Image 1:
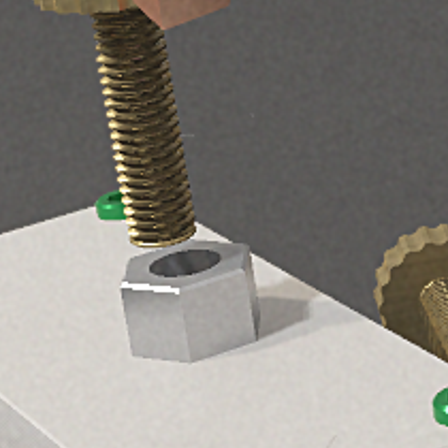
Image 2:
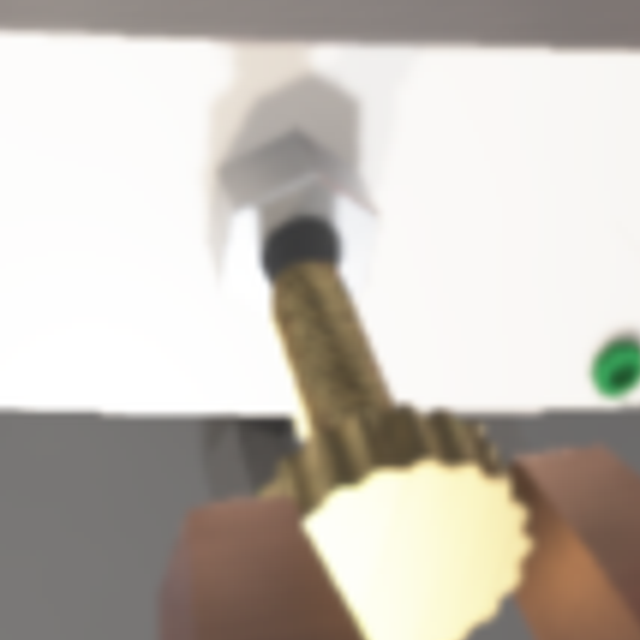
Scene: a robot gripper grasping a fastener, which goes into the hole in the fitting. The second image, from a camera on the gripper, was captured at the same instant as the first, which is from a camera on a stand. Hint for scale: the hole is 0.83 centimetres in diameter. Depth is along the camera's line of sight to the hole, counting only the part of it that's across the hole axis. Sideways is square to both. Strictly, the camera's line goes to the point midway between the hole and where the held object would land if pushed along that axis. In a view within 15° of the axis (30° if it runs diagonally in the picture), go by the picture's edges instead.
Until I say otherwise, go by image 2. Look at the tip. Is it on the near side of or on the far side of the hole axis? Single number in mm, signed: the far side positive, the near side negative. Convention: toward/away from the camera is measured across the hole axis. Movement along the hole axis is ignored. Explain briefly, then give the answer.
Image 2: tip at [305, 298], hole at [301, 255]
Image 1: tip at [163, 236], hole at [185, 263]
Let g be the gap along the axis, d the offset away from image 2's camera, and s the offset to the right in image 2
s ≈ -1.0 mm
In image 2 it looks 3.7 mm out along the axis: 0.55 g + 0.83 d = 3.7
In image 1 it looks 3.4 mm out along the axis: 0.94 g - 0.26 d - 0.22 s = 3.4
Solving: g = 3.9 mm, d = 1.9 mm
Answer: +1.9
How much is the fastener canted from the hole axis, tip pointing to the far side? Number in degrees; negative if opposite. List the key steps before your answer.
If it were straight, the fastener would be seen about 35° from end-on
It's seen about 35° from end-on
Its tail end leans 35 - 35 = 0°
Answer: 0
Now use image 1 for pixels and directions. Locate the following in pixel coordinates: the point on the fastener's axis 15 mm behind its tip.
[142, 111]
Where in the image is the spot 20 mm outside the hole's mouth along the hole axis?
[157, 96]
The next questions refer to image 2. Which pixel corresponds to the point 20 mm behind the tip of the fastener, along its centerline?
[353, 433]
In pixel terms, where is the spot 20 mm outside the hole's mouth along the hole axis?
[349, 383]
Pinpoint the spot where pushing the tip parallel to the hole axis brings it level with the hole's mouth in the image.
[297, 275]
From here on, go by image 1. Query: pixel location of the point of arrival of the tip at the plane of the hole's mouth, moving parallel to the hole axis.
[168, 268]
